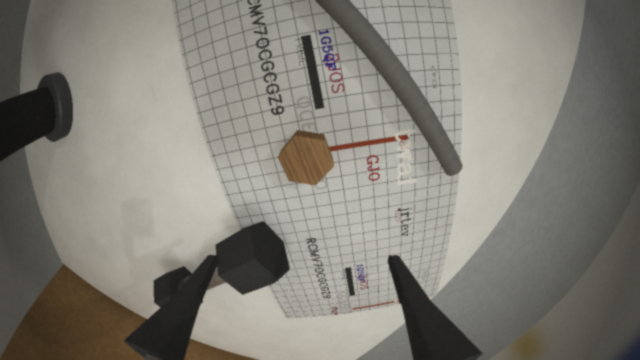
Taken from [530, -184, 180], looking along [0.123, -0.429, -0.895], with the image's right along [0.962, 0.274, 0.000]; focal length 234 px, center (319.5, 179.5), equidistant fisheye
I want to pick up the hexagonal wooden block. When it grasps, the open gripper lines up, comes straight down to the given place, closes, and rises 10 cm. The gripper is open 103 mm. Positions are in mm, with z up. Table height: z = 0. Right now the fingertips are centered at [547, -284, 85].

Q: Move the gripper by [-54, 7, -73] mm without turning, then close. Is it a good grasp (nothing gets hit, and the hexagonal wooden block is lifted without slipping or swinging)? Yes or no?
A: No

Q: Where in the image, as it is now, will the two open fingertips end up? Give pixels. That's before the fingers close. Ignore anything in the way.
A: [192, 175] and [307, 172]

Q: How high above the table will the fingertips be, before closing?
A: 12 mm

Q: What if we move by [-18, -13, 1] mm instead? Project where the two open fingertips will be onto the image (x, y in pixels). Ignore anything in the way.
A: [193, 263] and [352, 269]

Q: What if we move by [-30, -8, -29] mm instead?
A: [194, 226] and [333, 228]
